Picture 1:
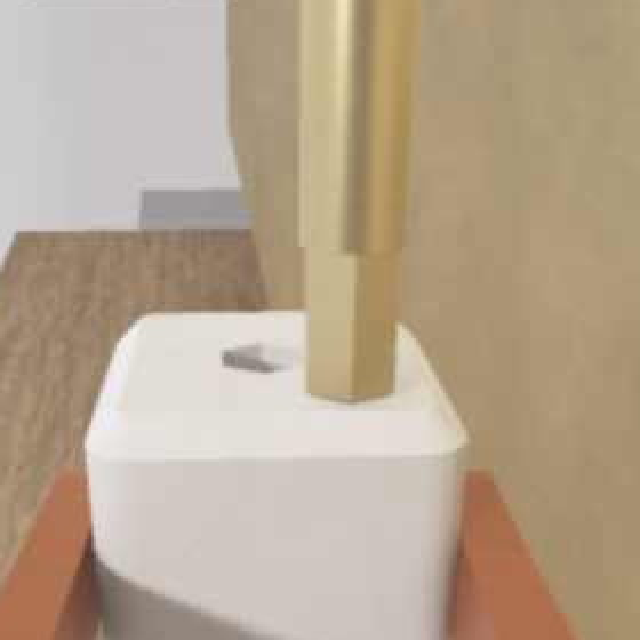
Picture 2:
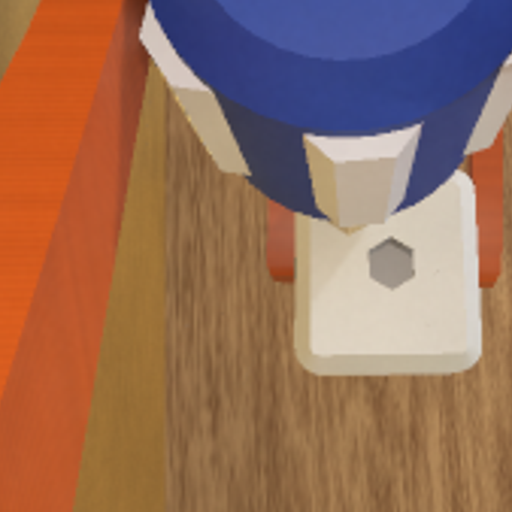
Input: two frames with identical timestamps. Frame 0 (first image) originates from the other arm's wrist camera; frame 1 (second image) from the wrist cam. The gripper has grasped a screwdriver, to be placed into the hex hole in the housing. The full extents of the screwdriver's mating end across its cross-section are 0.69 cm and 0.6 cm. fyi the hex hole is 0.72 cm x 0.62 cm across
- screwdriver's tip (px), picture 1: (348, 388)
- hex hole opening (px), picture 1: (263, 357)
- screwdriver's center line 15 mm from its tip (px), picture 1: (355, 162)
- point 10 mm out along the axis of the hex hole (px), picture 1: (262, 223)
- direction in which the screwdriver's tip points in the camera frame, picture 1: [0.00, 0.91, 0.42]
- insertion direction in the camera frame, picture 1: [0.00, 0.91, 0.42]
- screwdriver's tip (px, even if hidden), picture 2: (349, 210)
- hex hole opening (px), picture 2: (391, 263)
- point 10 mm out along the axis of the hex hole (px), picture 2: (393, 255)
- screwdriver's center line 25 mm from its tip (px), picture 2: (349, 183)
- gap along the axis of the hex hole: 0.2 mm
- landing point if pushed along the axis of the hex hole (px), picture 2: (349, 210)
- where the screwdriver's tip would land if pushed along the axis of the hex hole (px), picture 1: (348, 390)

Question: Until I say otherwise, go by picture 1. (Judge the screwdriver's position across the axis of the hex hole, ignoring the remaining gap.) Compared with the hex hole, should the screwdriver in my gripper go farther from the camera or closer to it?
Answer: It should go farther from the camera.

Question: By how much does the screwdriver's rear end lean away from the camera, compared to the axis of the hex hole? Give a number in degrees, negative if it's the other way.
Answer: 0

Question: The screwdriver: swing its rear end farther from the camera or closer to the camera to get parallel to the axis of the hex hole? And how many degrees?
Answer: 0 deg
